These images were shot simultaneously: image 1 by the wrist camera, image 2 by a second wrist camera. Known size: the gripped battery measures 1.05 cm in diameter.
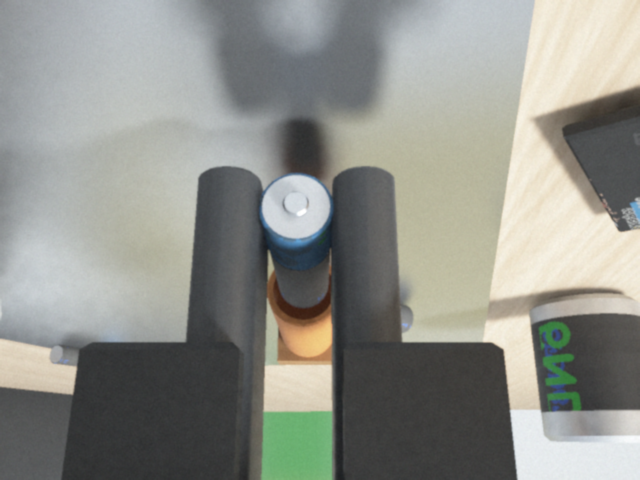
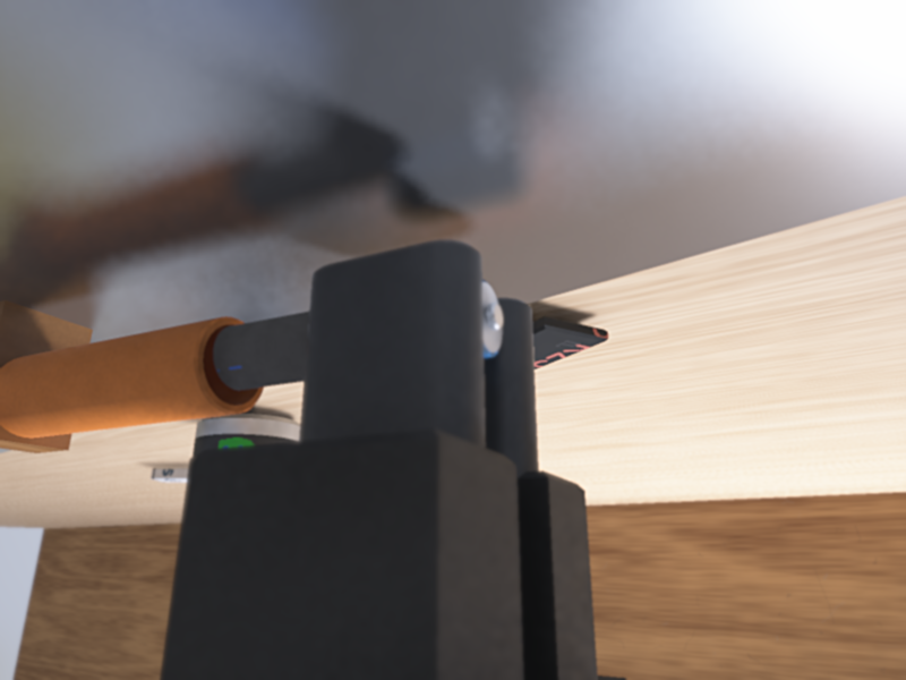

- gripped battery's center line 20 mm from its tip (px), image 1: (301, 256)
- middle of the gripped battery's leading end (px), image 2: (236, 358)
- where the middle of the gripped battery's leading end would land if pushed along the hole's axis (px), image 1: (303, 284)

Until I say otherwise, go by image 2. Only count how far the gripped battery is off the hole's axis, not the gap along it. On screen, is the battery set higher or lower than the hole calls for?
higher
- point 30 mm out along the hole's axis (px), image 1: (298, 245)
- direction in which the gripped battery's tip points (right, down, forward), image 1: [0.00, 0.32, 0.95]

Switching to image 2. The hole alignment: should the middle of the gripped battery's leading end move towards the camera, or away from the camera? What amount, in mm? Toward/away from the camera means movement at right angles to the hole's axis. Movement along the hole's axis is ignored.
0.4 mm towards
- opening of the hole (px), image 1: (303, 289)
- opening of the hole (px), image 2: (234, 364)
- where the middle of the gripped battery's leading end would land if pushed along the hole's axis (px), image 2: (235, 358)
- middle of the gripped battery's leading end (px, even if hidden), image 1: (303, 284)
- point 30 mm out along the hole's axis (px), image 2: (396, 339)
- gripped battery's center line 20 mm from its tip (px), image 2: (339, 341)
